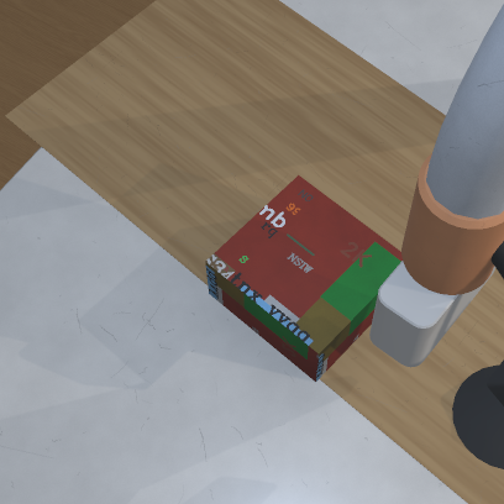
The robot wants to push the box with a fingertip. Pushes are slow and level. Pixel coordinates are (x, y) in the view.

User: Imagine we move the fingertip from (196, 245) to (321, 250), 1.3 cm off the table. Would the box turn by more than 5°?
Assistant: Yes.
